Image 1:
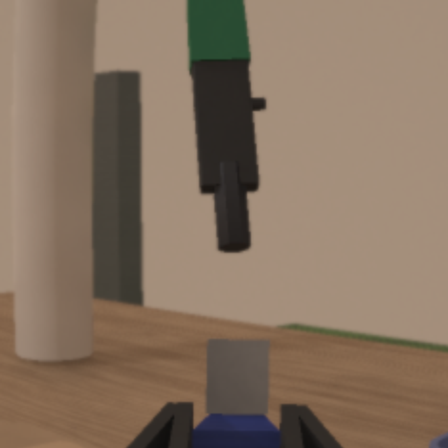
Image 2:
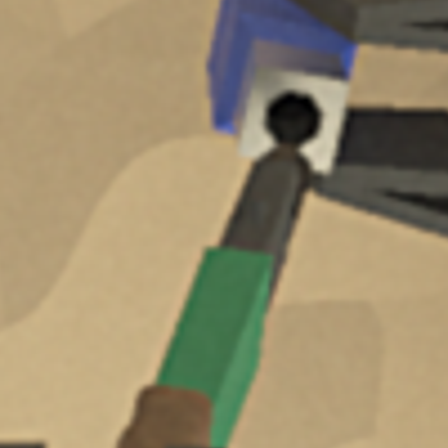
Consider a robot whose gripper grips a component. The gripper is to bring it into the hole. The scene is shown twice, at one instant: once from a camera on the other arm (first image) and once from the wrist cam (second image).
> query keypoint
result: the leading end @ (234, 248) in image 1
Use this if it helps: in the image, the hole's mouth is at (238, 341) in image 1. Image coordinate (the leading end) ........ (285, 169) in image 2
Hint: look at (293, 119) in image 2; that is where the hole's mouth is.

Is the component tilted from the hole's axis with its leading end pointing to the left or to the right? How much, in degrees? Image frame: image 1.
6 degrees right
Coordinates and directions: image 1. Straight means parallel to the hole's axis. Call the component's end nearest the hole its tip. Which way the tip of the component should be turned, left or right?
It should be turned to the left.
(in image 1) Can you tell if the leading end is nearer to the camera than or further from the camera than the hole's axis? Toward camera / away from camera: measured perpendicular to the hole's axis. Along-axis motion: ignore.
further
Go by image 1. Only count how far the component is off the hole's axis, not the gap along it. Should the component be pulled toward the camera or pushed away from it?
pulled
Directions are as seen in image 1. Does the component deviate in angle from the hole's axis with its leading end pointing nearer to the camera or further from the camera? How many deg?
10 degrees nearer
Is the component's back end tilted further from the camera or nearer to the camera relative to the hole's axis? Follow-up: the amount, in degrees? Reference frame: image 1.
10 degrees further
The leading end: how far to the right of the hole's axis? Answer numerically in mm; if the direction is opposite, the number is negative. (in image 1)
-0.8
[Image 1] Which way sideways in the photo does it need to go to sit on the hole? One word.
right
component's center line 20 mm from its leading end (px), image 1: (223, 109)
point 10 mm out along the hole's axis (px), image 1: (240, 263)
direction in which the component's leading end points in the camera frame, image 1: [0.08, 0.95, -0.30]
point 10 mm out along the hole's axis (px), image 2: (300, 154)
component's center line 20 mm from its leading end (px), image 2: (247, 269)
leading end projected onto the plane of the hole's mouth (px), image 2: (277, 126)
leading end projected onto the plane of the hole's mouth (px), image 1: (232, 341)
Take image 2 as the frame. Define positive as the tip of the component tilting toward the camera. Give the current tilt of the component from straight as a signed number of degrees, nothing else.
2
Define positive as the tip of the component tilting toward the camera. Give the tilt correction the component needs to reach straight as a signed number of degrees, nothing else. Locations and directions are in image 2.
-2
